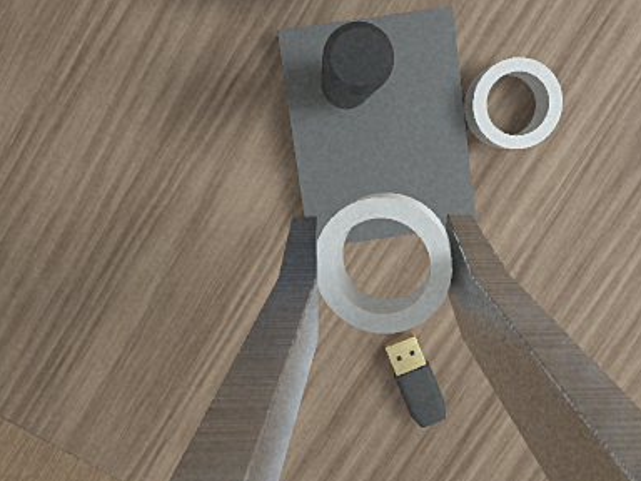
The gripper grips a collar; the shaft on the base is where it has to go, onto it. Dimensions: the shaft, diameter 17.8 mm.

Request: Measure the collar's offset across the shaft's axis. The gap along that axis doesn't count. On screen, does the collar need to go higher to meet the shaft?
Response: Yes

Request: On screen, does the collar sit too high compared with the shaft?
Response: No

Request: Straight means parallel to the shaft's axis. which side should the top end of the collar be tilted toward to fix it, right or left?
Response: right

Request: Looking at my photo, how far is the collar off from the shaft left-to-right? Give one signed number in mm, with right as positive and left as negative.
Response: +6.7 mm

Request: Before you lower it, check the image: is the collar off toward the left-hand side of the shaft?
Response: No

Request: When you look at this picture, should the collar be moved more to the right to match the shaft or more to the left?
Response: left
